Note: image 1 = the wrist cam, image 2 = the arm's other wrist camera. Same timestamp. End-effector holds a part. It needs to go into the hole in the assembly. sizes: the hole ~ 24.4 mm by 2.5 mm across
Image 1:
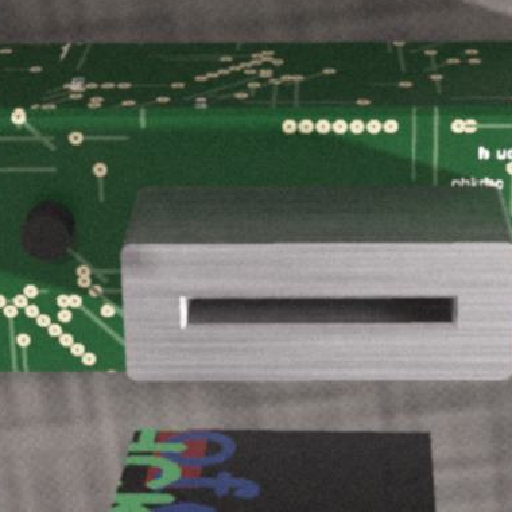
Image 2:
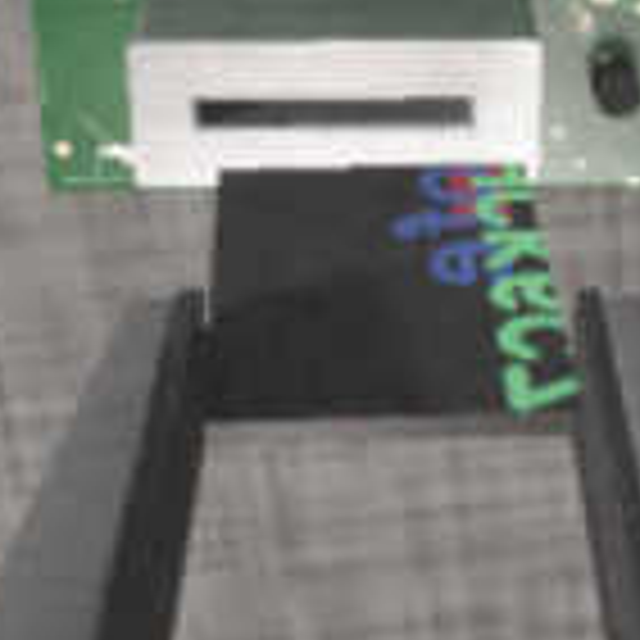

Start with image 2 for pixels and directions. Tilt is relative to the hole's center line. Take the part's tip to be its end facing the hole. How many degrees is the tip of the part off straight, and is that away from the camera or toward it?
3.2°, toward the camera
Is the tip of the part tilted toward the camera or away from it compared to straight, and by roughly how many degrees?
Toward the camera, 3.2°
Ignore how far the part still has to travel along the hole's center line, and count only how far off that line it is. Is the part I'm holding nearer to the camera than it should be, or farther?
It's nearer than it should be.
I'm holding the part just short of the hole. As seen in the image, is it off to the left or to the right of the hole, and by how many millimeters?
To the right, 3.0 mm
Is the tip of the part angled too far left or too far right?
Too far left
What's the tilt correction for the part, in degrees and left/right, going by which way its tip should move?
1.8° right
